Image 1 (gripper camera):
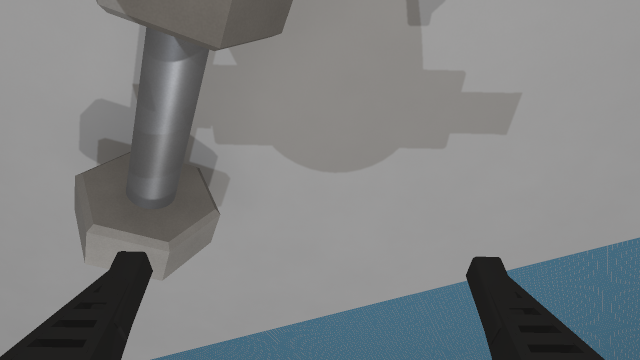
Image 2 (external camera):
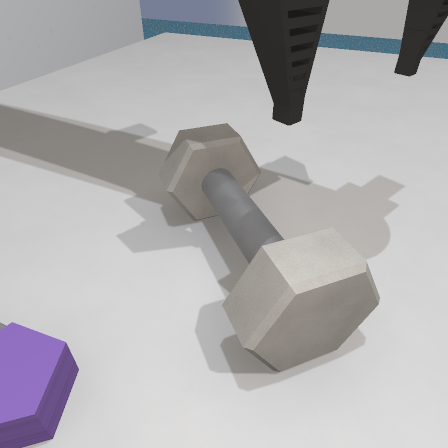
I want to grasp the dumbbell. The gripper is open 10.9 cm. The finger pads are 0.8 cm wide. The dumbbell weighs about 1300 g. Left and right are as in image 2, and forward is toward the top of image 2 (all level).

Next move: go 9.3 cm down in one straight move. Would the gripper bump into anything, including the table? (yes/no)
yes
